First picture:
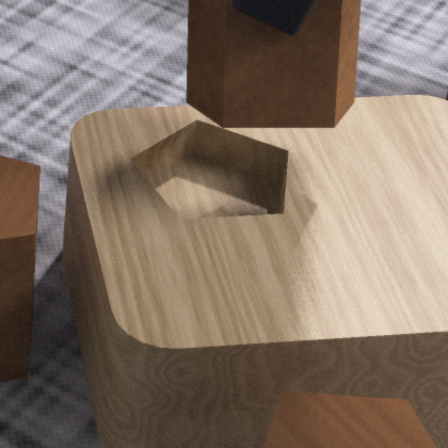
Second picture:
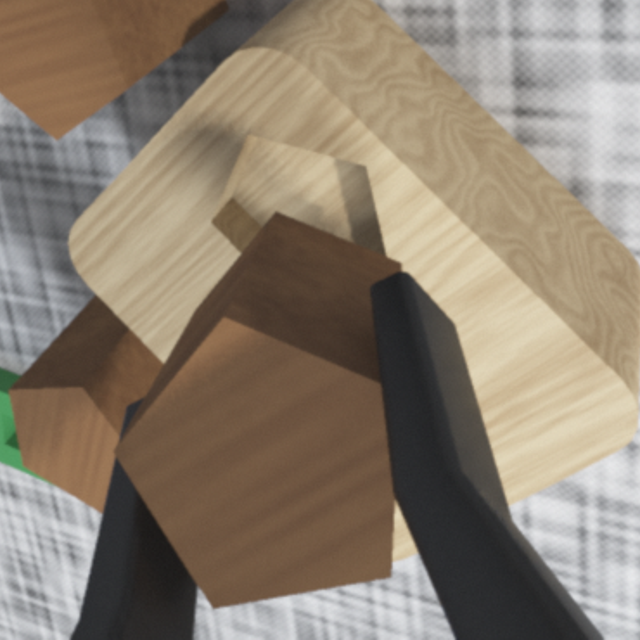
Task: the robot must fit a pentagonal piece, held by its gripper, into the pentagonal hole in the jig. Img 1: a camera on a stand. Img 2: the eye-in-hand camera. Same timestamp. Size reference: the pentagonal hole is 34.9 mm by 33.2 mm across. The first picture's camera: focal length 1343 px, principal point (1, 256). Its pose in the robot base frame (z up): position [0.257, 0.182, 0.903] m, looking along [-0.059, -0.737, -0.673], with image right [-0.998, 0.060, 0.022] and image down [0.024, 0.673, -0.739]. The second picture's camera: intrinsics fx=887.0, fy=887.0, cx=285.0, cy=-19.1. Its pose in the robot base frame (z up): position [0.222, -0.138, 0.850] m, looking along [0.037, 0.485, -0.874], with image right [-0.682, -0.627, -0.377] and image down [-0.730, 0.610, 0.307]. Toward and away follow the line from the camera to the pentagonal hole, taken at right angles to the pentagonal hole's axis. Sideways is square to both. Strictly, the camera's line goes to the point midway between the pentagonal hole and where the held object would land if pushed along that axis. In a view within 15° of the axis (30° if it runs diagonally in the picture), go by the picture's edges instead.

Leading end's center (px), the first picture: (272, 109)
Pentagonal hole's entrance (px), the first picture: (215, 171)
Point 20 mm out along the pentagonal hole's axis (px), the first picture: (228, 93)
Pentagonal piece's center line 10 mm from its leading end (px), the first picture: (274, 61)
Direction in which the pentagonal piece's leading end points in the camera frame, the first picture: [0.03, 0.94, 0.35]
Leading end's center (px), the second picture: (306, 320)
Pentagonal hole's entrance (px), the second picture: (300, 222)
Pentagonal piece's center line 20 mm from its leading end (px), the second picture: (290, 380)
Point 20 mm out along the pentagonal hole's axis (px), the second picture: (253, 292)
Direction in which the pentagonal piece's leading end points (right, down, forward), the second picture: [0.13, -0.04, 0.99]
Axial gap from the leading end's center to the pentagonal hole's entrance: 15.8 mm
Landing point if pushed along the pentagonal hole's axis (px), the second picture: (338, 262)
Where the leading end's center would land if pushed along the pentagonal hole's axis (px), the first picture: (260, 169)

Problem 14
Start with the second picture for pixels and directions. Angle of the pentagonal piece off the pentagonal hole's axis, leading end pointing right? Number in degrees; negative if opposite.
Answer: -5

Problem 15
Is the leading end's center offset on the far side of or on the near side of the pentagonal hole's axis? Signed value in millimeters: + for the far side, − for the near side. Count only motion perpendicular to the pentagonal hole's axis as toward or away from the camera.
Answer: 2.7

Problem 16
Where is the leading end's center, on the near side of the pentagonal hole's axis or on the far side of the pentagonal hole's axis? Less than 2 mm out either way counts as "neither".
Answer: Far side

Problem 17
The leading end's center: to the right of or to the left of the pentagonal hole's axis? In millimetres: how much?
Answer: 9.2 mm right

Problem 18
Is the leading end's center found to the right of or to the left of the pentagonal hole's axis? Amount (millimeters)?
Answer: 9.2 mm right

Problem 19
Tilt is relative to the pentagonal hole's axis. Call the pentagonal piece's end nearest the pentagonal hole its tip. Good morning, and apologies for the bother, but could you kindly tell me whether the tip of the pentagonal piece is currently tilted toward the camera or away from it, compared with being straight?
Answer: Away

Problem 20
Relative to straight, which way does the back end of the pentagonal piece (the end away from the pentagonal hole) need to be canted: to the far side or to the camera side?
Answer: Far side

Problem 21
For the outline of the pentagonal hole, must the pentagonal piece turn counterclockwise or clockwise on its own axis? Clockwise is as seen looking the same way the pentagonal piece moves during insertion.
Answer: Counterclockwise

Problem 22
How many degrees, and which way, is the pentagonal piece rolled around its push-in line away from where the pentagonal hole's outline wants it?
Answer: 12° clockwise.

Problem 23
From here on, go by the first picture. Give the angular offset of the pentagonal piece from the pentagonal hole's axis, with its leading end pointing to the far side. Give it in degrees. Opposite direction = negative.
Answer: -21

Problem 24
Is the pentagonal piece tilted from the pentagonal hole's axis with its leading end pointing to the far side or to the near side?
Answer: Near side

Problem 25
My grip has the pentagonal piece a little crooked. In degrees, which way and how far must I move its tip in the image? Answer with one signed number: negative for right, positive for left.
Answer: 8°

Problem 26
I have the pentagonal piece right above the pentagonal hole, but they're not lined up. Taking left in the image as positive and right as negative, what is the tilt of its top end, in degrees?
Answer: 8°
